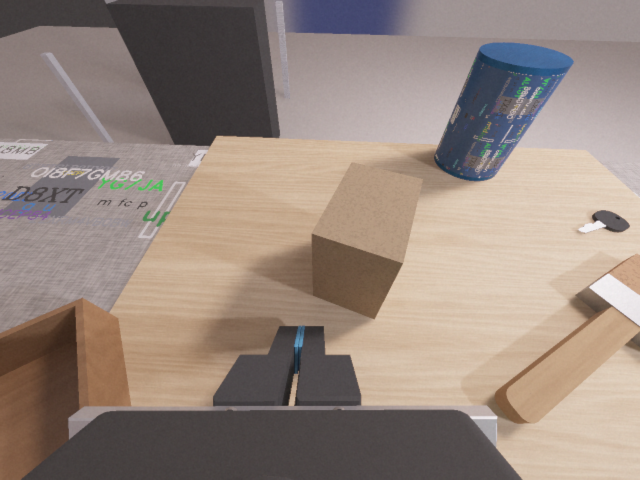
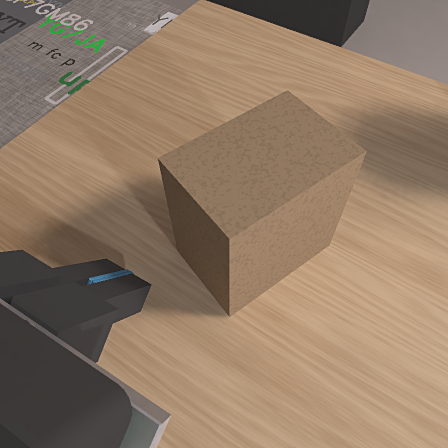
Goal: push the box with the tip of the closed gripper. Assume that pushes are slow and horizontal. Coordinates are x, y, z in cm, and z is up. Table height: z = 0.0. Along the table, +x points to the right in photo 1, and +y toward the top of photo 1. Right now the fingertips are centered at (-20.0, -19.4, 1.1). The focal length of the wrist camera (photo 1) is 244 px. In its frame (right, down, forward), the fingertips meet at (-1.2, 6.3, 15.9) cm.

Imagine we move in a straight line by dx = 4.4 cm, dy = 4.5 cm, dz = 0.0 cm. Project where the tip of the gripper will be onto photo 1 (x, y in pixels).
(361, 276)

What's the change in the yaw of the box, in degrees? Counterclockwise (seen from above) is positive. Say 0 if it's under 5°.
24

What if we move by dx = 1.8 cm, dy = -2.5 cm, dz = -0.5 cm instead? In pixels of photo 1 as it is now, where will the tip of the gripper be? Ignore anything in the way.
(329, 381)
